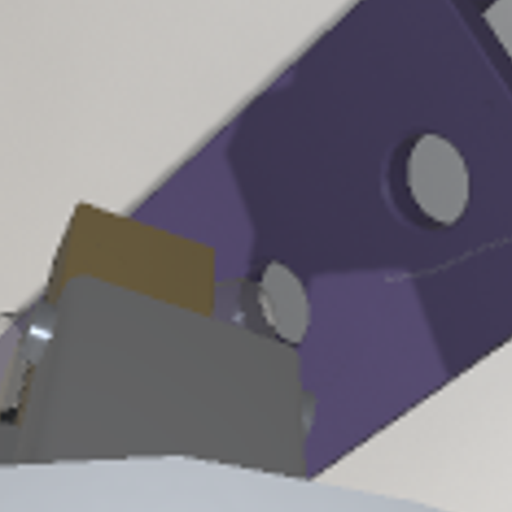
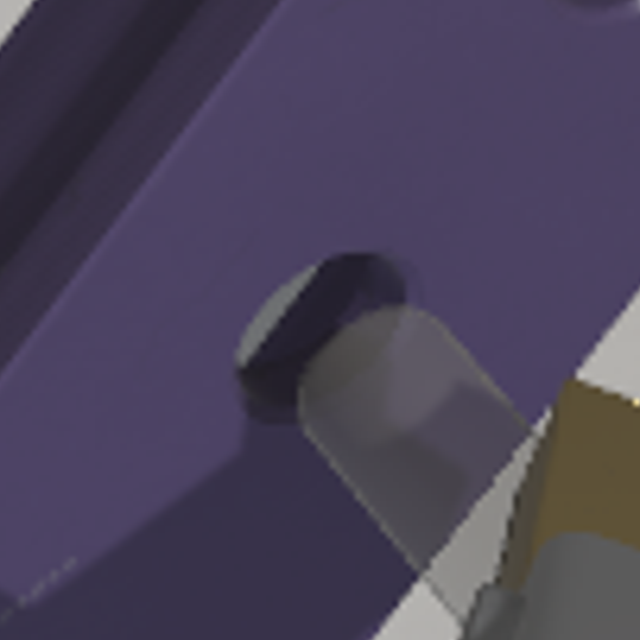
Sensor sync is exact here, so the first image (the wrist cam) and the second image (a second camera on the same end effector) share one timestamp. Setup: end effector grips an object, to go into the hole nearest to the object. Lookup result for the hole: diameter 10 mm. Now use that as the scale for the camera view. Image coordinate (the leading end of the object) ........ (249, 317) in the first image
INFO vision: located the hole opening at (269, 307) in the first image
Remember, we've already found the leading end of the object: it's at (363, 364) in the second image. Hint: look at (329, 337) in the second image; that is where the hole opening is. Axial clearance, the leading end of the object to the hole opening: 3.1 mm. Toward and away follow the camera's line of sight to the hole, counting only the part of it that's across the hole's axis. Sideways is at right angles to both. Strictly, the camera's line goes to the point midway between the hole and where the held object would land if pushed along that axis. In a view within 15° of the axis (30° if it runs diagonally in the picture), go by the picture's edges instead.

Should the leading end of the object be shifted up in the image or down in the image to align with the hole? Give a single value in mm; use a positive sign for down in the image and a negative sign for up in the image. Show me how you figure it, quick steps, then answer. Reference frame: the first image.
Tip at (249, 317), hole at (269, 307)
Gap along the axis ≈ 3.1 mm
Pushed straight in, it lands at (267, 311)
Its miss has a component of 3.2 px down in the image
Scale that way ≈ 9.1 px/mm
Offset = 3.2 / 9.1 = 0.4 mm
Answer: -0.4
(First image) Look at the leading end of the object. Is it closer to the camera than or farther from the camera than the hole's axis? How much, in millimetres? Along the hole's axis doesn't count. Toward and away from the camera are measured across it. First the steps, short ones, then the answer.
The first image: tip at (249, 317), hole at (269, 307)
The second image: tip at (363, 364), hole at (329, 337)
Let g be the gap along the axis, d the offset away from the first image's camera, and s the offset downward in the first image
s ≈ 0.4 mm
In the first image it looks 2.4 mm out along the axis: 0.67 g + 0.74 d = 2.4
In the second image it looks 0.4 mm across the axis (right is positive): 1.0 d - 0.08 s = 0.4
Solving: g = 3.1 mm, d = 0.4 mm
Answer: 0.4 mm farther
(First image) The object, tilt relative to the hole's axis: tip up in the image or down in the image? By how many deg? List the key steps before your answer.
Tip at (249, 317)
30 mm back along its center line: (43, 353)
If it were straight, that would be at (46, 382)
The difference has a component of 28.1 px up in the image
At about 10.57 px/mm, that's 28.1 / 10.57 = 2.7 mm
Its rear end leans asin(2.7 / 30) = 5° that way, so its tip points down in the image
Answer: 5 deg down
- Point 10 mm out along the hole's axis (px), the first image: (209, 326)
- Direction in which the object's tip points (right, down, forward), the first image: [0.64, 0.05, 0.77]
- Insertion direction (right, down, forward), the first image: [0.63, -0.04, 0.78]
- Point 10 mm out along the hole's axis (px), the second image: (431, 457)
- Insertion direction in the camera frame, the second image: [-0.63, -0.53, 0.57]
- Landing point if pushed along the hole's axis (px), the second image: (332, 328)
